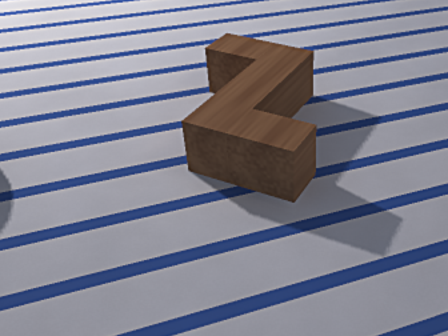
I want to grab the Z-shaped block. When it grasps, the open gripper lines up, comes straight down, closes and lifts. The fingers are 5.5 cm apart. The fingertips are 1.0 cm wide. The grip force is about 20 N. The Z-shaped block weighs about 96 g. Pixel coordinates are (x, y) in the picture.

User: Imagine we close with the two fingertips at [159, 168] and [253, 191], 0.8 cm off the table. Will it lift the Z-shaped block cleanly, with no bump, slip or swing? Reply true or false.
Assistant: false
